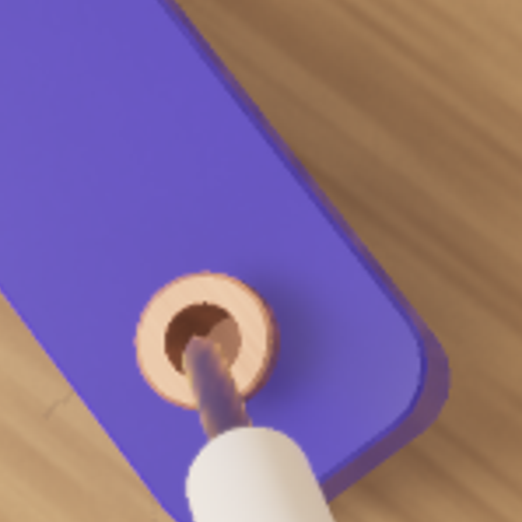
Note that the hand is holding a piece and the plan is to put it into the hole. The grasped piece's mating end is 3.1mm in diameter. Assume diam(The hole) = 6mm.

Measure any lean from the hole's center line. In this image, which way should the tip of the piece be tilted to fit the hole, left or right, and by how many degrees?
Right, 16 degrees
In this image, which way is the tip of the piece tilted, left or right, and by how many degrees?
Left, 16 degrees
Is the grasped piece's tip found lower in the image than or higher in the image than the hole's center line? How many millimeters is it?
Lower, 0.1 mm
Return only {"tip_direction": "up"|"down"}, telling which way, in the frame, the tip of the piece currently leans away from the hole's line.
{"tip_direction": "up"}
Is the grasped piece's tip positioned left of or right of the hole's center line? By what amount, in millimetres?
Right, 0.5 mm
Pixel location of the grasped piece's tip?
(195, 338)
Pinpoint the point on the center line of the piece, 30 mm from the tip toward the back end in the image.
(254, 499)
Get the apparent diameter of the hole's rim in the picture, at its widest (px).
79 px
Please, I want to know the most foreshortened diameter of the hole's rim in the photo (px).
76 px
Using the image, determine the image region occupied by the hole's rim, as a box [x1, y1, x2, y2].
[164, 302, 241, 380]
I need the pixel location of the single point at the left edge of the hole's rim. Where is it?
(164, 341)
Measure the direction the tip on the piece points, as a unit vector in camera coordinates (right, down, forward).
[0.00, -0.46, 0.89]
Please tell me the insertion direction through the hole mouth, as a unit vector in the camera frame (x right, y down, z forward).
[0.31, -0.09, 0.95]
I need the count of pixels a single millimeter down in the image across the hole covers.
13.1
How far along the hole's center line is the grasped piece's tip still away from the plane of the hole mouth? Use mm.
Unclear from nearly end-on: probably 0 to 15 mm. A side view would settle it.
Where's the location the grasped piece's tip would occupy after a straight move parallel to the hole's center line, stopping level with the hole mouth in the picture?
(209, 342)
